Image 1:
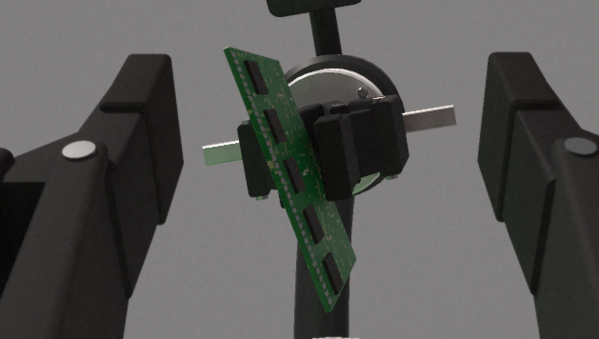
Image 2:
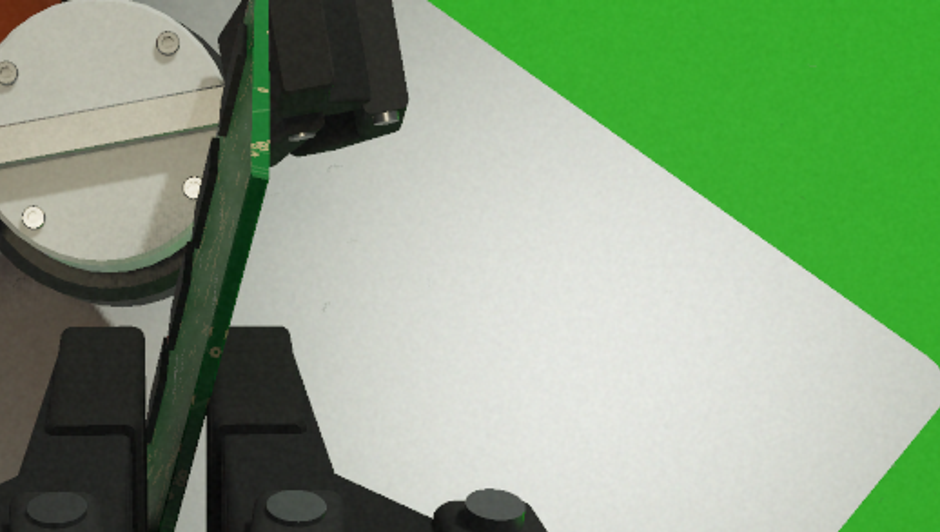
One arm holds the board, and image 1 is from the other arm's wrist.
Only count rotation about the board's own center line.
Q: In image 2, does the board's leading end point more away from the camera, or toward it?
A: Away
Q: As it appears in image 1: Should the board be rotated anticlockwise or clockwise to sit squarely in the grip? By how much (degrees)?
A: Clockwise, 12.4°
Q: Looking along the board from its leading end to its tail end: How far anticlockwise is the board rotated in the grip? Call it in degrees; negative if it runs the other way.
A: 12.4
